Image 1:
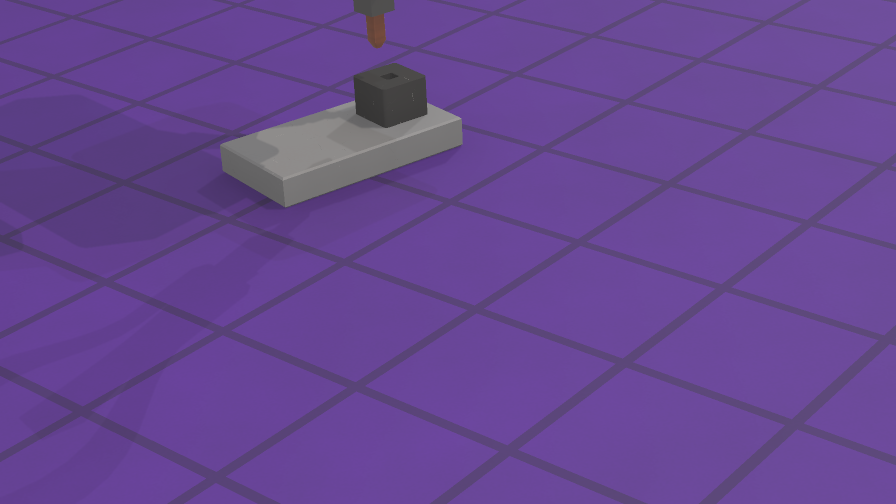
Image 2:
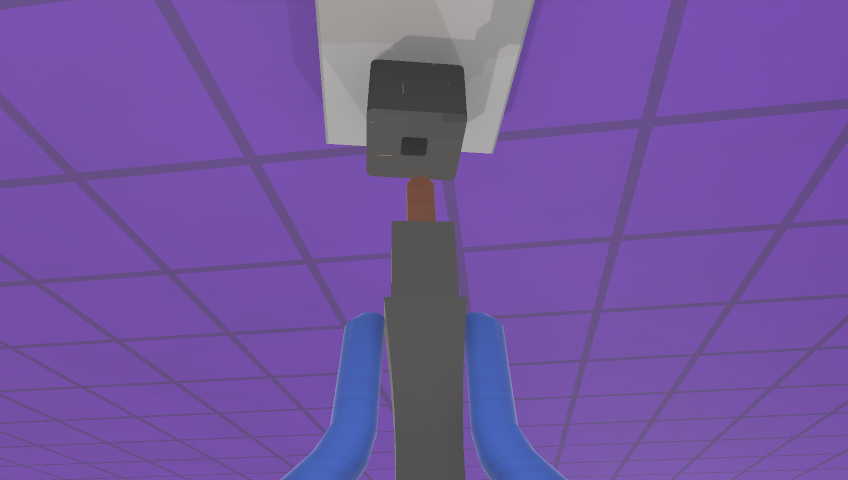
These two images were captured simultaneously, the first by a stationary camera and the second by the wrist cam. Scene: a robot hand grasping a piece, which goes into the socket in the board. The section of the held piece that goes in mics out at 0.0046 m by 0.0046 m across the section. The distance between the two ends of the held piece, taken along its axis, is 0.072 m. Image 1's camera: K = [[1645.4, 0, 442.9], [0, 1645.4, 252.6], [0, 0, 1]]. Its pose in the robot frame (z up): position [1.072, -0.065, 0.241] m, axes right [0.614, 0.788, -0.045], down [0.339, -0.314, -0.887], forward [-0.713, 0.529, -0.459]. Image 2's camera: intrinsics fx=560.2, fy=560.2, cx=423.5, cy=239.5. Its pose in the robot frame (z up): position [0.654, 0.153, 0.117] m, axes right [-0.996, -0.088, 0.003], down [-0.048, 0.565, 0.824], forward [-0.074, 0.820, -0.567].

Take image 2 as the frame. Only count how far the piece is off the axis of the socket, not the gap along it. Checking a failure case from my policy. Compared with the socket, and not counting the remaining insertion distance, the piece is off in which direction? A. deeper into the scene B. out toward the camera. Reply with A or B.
B

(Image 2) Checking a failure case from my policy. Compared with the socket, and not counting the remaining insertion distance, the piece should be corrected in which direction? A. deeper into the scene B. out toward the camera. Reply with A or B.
A

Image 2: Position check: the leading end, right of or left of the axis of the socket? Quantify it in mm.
1.0 mm right

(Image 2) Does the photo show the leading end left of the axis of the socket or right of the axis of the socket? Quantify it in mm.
1.0 mm right

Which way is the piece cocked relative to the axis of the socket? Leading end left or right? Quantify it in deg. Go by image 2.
1° left

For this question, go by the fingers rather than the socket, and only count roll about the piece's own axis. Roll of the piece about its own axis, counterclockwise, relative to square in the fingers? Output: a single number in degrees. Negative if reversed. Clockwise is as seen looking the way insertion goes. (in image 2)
-3
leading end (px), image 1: (377, 47)
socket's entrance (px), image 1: (389, 76)
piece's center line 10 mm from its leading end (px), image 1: (375, 18)
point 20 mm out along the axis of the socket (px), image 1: (385, 19)
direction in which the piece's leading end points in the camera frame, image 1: [0.06, 0.90, 0.44]
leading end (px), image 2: (419, 179)
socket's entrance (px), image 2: (414, 147)
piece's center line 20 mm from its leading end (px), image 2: (422, 278)
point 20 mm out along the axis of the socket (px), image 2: (413, 233)
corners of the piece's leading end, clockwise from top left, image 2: (414, 175), (425, 175), (424, 182), (413, 182)
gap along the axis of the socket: 10.9 mm
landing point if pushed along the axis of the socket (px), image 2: (419, 134)
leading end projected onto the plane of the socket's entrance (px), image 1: (379, 78)

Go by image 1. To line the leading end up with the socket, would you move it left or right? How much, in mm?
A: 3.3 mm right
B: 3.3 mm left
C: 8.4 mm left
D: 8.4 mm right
A

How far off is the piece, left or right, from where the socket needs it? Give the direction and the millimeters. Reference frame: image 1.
3.3 mm left
